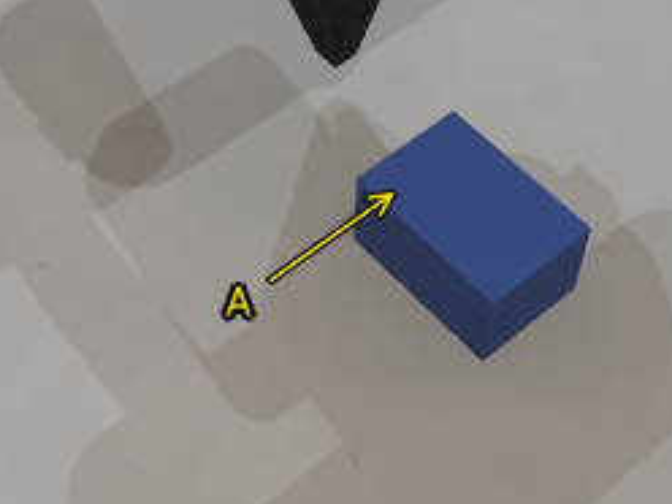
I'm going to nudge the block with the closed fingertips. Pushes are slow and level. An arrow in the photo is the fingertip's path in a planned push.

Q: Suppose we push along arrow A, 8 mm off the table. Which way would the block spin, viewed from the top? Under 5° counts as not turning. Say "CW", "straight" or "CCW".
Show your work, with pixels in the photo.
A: The push goes from (270, 280) to (391, 194).
In the photo, it goes mostly right.
The center of mass is at (467, 234).
The push's line passes above the center of mass.
Pushing right, above the center of mass, turns it clockwise.
Answer: CW
